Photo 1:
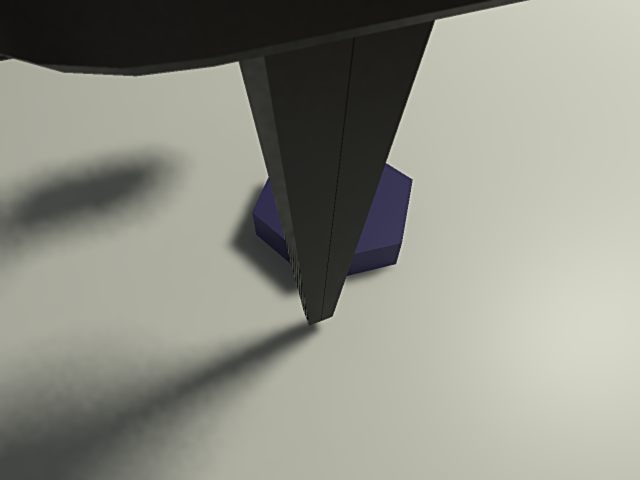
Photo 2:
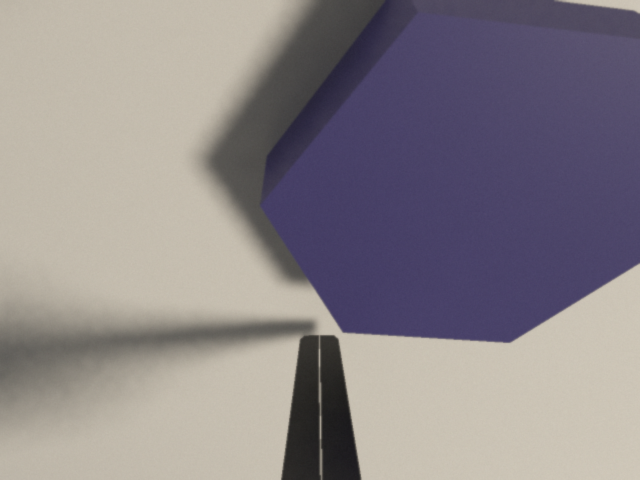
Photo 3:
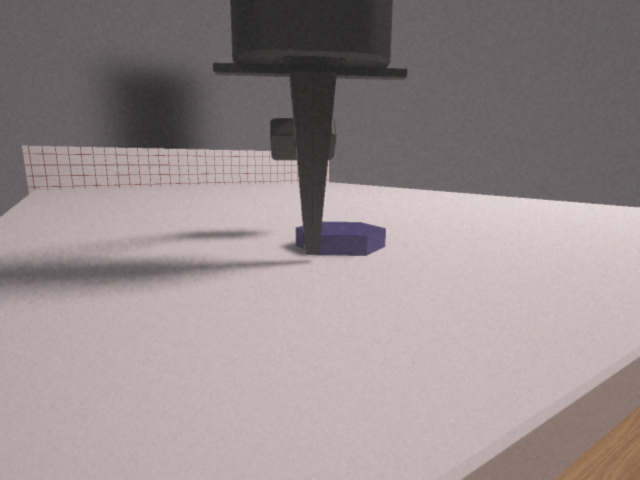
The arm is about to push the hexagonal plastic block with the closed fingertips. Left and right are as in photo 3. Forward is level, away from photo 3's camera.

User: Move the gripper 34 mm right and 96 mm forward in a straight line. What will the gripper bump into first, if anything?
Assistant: The hexagonal plastic block
